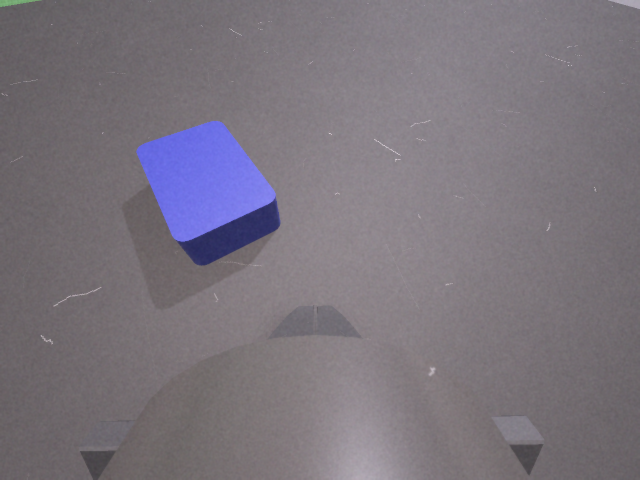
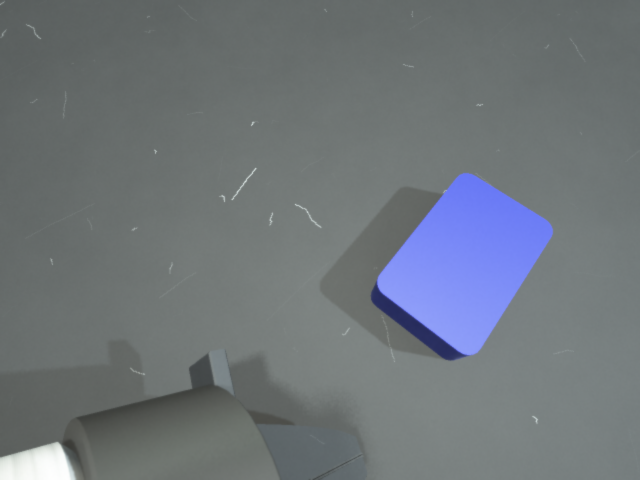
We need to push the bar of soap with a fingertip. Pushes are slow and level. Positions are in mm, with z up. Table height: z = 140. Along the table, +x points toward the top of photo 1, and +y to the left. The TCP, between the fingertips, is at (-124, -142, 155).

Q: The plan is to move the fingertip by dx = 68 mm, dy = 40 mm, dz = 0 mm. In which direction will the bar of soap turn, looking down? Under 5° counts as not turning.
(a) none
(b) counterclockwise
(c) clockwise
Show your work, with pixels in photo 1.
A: The push goes from (315, 324) to (240, 193).
In photo 1, it goes mostly up.
The center of mass is at (209, 186). Projected to the push's height, it's at (207, 181).
The push's line passes right of the center of mass.
Pushing up, right of the center of mass, turns it counterclockwise.
Answer: b

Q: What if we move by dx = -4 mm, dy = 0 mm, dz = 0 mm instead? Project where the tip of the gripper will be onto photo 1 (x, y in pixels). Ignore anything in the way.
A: (315, 333)
